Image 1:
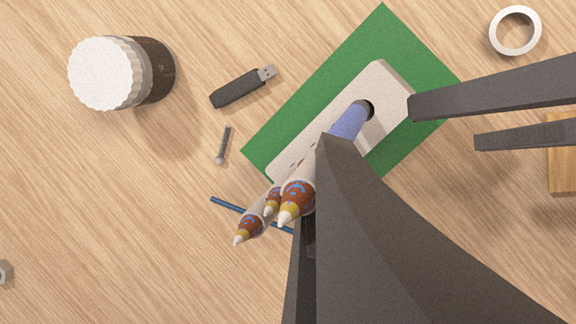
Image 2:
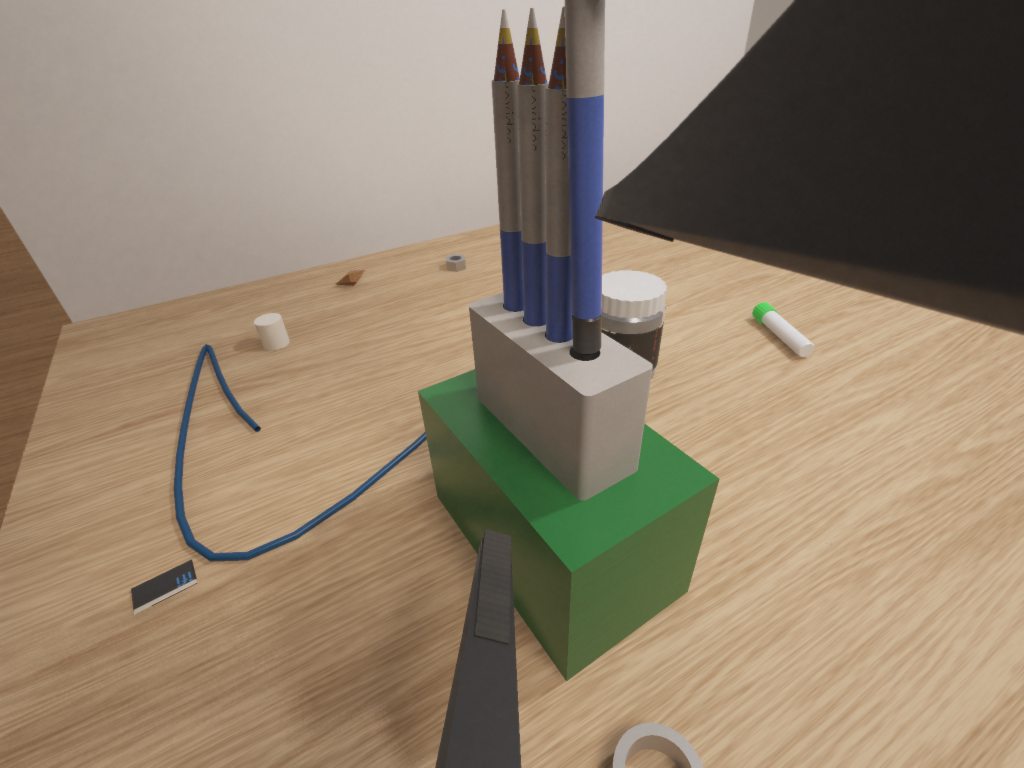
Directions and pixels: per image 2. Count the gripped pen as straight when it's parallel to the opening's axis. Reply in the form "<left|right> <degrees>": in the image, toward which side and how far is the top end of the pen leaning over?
left 3
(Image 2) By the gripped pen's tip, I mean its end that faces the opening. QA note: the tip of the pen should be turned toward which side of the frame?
Left
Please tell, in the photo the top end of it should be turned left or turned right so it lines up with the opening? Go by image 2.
right
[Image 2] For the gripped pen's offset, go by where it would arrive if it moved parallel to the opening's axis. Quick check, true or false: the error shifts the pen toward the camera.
False
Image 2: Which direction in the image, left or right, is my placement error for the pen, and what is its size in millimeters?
Right, 0.7 mm
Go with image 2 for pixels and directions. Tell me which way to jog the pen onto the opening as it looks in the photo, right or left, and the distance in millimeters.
Left, 0.7 millimeters
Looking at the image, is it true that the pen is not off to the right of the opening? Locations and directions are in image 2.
No
